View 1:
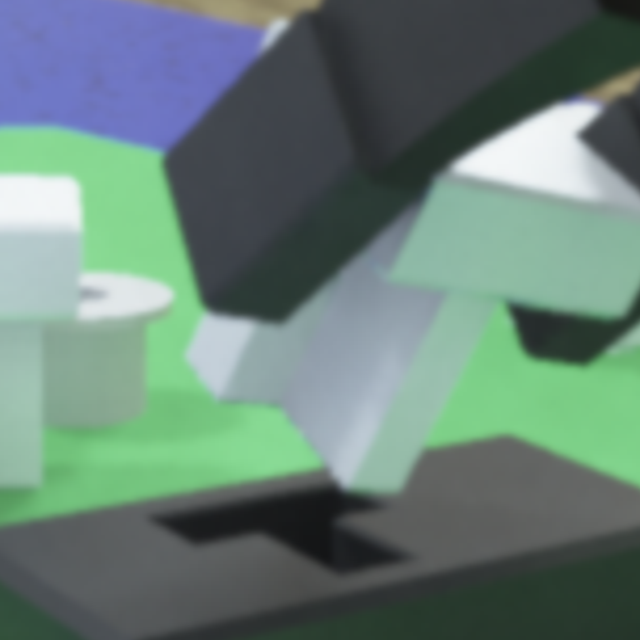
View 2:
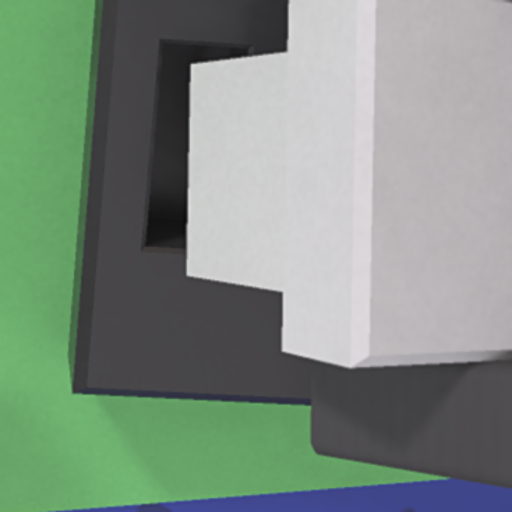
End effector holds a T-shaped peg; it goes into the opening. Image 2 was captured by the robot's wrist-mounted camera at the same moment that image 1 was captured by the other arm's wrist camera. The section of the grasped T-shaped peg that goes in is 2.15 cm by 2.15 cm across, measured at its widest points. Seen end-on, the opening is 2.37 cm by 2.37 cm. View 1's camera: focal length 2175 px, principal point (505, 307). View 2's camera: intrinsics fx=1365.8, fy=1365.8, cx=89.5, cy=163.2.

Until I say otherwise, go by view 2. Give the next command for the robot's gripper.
Tilt the T-shaped peg's back end 21° left and 12° down in the image, pivoting on its tip. Then push it straight in.
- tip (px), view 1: (315, 435)
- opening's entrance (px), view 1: (310, 530)
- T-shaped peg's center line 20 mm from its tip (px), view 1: (400, 267)
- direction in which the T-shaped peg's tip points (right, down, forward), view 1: [-0.44, 0.84, 0.32]
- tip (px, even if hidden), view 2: (273, 171)
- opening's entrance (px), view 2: (258, 153)
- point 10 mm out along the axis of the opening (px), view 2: (274, 175)
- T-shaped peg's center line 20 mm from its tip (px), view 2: (388, 173)
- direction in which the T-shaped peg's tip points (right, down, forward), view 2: [-0.41, -0.01, 0.91]
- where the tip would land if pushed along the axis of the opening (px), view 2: (257, 150)
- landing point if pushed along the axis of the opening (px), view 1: (312, 529)
